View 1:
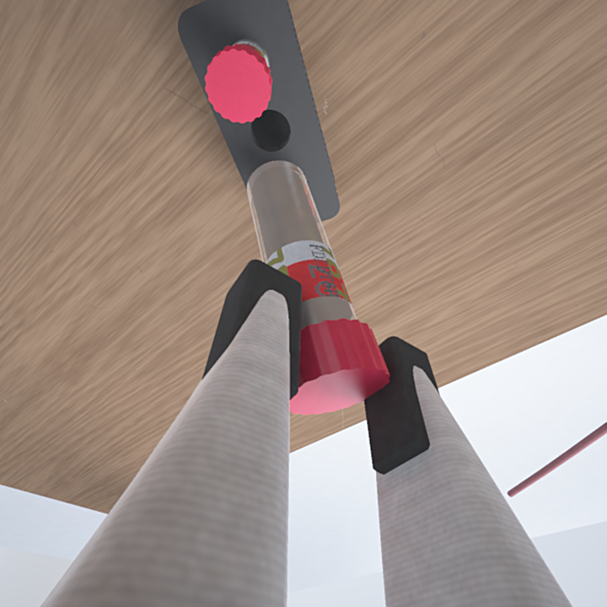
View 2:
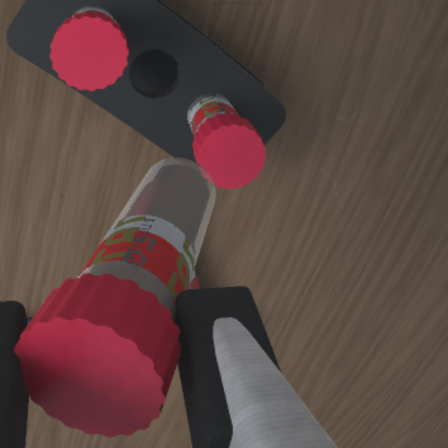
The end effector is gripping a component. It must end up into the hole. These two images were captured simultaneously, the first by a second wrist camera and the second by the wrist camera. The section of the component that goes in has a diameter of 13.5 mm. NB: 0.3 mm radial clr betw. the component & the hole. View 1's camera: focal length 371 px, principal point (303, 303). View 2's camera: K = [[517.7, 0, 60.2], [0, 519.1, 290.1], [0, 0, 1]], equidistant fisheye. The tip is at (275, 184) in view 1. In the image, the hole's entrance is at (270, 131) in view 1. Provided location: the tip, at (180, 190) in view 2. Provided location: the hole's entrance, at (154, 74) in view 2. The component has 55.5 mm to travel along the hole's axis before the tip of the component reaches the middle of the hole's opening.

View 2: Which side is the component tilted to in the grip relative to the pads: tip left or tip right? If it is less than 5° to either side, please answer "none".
Right

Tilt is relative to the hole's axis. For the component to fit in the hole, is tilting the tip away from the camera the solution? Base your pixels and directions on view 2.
No

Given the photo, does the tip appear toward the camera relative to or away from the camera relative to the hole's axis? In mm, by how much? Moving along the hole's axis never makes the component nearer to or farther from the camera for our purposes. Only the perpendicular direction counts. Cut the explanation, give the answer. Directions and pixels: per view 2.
Away, 6.8 mm

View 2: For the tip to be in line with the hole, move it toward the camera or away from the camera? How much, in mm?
Toward, 6.8 mm
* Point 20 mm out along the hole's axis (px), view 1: (268, 152)
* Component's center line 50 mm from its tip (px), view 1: (335, 388)
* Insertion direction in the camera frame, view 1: [-0.03, -0.67, 0.74]
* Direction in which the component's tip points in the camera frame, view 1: [-0.22, -0.80, 0.55]
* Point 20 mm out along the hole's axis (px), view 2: (161, 95)
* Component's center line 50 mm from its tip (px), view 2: (88, 377)
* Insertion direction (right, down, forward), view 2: [0.08, -0.63, 0.78]
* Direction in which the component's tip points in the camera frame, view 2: [0.37, -0.55, 0.75]
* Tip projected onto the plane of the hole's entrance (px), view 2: (156, 97)
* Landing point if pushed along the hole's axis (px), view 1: (280, 113)

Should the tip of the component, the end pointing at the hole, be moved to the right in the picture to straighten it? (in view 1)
Yes

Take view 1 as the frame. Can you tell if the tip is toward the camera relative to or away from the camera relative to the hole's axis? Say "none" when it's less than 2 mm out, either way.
Toward
